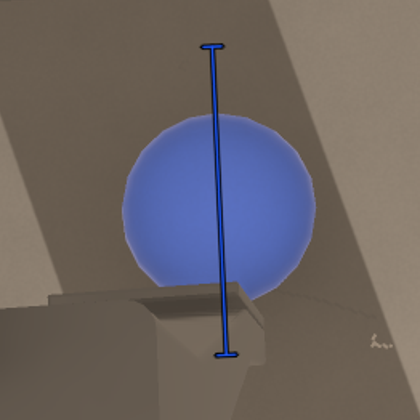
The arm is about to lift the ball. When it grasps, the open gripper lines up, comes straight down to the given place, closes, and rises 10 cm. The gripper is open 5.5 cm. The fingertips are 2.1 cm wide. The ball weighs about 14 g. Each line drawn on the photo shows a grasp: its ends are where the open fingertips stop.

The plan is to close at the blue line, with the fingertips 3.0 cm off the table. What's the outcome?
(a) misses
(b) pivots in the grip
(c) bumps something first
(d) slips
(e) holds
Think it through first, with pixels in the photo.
Open fingertips: (212, 46) and (226, 354)
Way in: clear.
The fingers overlap it by 0.5 cm from their tips.
They meet a corner or a slope.
That's too steep for friction to hold.
Answer: d
